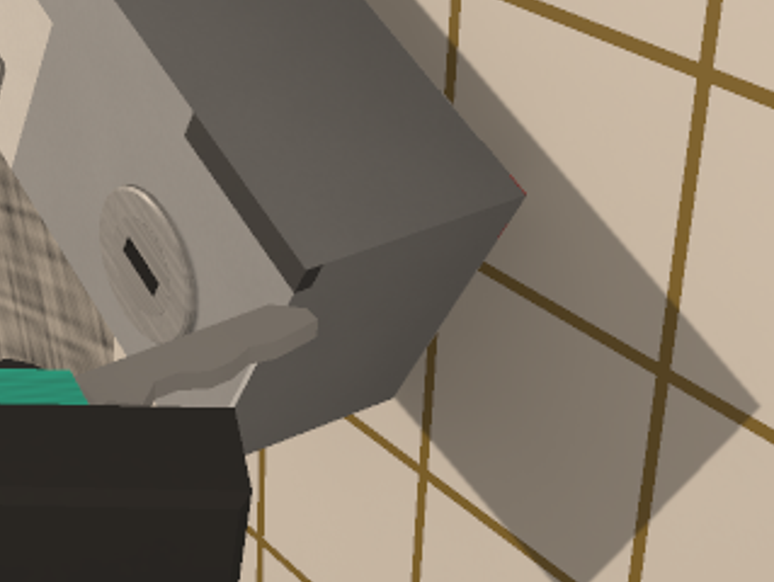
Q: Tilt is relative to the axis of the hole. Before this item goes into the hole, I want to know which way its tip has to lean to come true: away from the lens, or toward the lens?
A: Away from the lens

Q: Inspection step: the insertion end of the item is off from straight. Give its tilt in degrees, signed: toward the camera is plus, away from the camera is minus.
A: 5°

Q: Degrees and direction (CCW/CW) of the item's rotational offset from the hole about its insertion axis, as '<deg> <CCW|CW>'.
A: 20 CCW

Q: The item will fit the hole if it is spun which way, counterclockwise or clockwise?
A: clockwise

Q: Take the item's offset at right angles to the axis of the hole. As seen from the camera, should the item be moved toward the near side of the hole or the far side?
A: far

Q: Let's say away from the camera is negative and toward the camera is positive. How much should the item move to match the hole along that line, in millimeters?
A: -37 mm

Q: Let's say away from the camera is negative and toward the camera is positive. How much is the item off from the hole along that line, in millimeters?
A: +37 mm

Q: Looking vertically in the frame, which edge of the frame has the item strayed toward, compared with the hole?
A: The bottom edge

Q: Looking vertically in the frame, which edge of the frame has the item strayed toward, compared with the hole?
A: The bottom edge

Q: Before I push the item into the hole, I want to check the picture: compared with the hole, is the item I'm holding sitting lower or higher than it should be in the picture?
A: lower
